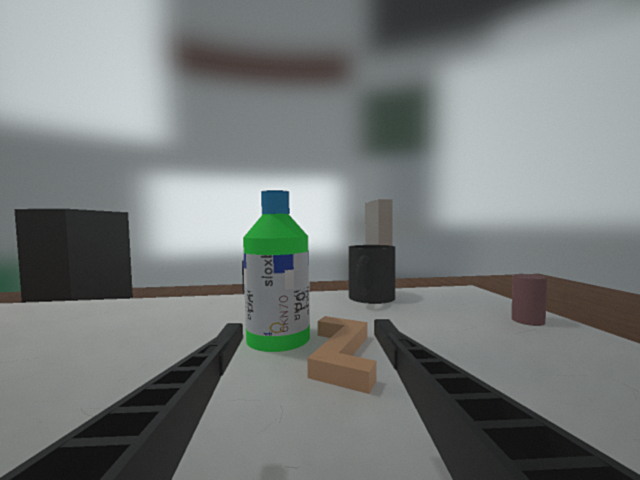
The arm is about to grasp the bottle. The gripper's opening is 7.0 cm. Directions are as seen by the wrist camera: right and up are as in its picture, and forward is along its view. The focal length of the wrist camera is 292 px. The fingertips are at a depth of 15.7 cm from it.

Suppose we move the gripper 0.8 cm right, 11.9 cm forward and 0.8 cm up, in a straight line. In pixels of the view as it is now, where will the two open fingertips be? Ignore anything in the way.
[285, 283] and [358, 281]

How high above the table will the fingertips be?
6.1 cm

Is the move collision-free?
No

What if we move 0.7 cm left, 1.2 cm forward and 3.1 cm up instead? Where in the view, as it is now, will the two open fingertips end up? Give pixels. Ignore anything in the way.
[236, 271] and [357, 269]

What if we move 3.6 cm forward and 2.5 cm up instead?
[257, 276] and [363, 274]
